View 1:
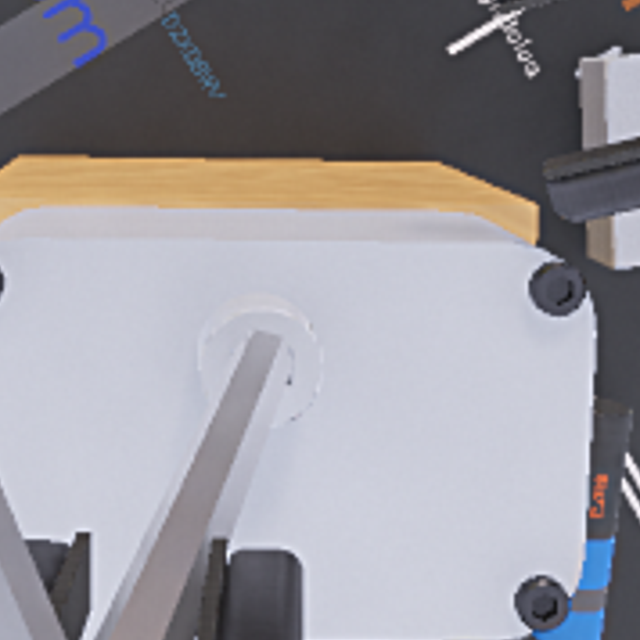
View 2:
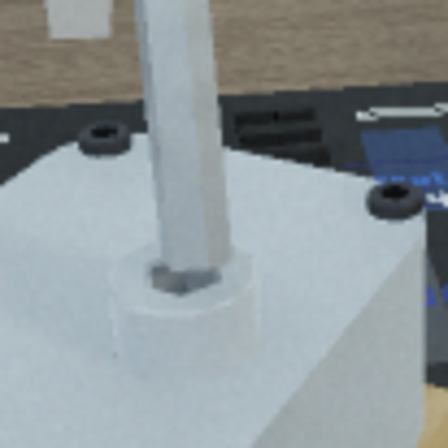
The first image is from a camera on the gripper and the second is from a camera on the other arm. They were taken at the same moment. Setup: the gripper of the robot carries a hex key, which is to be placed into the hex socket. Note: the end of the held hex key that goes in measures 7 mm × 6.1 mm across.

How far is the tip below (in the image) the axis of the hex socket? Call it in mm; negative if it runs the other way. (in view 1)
-2.0
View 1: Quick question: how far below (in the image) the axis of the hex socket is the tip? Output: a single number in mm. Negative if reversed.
-2.0
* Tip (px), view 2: [198, 265]
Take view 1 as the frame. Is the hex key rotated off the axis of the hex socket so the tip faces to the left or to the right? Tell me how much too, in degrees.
14° right
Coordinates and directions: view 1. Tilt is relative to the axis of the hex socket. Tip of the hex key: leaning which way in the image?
Right
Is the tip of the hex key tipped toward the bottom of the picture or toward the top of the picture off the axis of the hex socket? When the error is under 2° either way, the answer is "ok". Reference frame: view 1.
Up
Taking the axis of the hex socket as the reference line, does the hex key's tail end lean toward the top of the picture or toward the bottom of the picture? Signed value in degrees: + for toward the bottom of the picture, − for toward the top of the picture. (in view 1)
9
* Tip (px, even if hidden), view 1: [264, 355]
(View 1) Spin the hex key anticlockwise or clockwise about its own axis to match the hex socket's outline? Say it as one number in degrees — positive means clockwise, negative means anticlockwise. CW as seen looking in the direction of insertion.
20
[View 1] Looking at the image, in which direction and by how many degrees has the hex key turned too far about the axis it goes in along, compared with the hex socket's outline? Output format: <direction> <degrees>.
counterclockwise 20
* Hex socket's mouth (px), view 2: [182, 272]
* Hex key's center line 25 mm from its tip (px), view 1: [222, 455]
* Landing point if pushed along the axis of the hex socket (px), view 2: [199, 277]
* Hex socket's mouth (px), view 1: [261, 369]
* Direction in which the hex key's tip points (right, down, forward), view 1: [0.17, -0.27, 0.95]
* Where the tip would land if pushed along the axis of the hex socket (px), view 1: [263, 352]
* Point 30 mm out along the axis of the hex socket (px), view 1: [285, 449]
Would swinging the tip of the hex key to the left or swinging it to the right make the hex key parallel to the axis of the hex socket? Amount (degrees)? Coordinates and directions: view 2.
1° left
